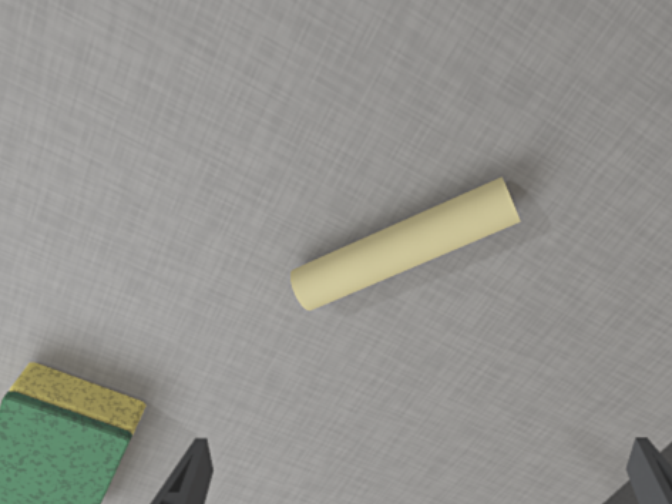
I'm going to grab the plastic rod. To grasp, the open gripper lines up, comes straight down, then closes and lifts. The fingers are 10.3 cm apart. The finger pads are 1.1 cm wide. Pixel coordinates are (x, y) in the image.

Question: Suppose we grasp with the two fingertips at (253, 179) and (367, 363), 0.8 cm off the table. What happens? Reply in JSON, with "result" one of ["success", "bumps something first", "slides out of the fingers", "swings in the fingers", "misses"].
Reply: {"result": "success"}
